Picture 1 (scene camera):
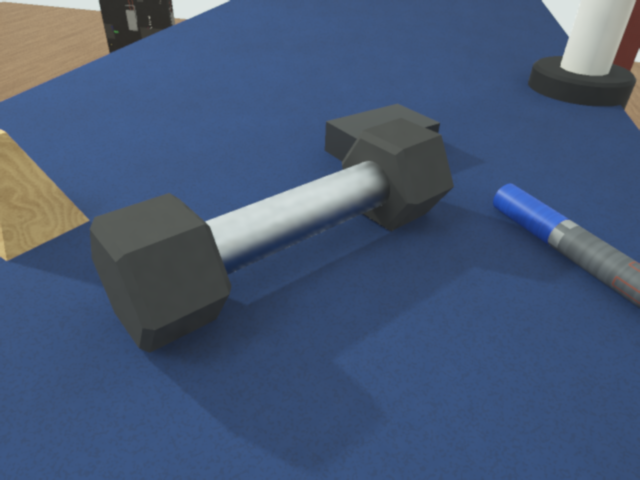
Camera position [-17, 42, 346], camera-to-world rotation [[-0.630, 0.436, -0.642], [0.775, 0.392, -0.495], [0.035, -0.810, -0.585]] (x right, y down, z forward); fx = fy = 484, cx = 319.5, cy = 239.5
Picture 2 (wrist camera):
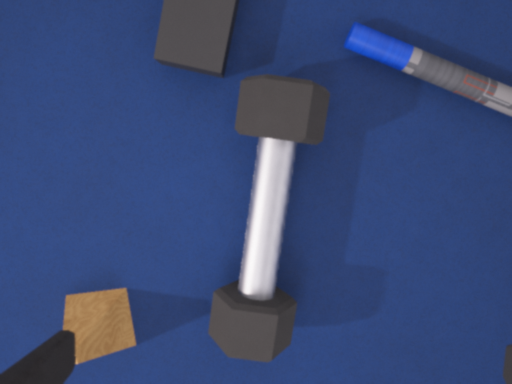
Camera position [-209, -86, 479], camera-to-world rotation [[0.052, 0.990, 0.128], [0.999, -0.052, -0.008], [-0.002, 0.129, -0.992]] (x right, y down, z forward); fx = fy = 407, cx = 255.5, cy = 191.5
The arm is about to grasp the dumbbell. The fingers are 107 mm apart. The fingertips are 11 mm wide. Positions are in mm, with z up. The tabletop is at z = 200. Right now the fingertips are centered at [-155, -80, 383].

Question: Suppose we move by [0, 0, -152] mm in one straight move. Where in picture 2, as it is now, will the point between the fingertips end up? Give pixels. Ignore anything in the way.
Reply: [270, 226]

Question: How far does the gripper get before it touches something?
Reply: All the way

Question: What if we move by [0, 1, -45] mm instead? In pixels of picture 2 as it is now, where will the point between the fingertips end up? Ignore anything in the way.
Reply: [281, 289]

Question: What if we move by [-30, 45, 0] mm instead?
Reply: [473, 228]

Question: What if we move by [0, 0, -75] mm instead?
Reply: [276, 264]
